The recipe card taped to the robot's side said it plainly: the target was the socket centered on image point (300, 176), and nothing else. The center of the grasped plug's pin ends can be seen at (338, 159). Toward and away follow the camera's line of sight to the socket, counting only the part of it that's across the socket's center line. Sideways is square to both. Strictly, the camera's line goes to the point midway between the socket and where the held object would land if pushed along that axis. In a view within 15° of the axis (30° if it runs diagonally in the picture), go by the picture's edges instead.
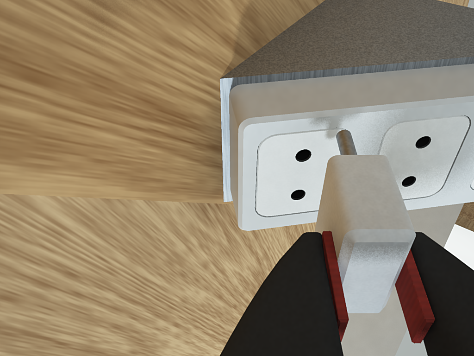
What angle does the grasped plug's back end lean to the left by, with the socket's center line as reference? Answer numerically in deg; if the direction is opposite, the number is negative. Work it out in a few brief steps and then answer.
Tip at (338, 159)
30 mm back along its center line: (357, 235)
If it were straight, that would be at (375, 234)
The difference has a component of 17.8 px to the left
At about 3.94 px/mm, that's 17.8 / 3.94 = 4.5 mm
Its back end leans asin(4.5 / 30) = 9° that way, so its tip points to the right
Answer: 9
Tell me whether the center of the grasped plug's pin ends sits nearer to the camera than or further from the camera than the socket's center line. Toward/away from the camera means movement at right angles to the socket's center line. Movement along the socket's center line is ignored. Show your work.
Tip at (338, 159), socket at (300, 176)
Gap along the axis ≈ 12.6 mm
Pushed straight in, it lands at (325, 134)
Its miss has a component of 28.3 px nearer to the camera
Scale that way ≈ 2.09 px/mm
Offset = 28.3 / 2.09 = 13.5 mm
Answer: nearer
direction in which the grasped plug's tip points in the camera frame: [0.00, -0.69, 0.72]
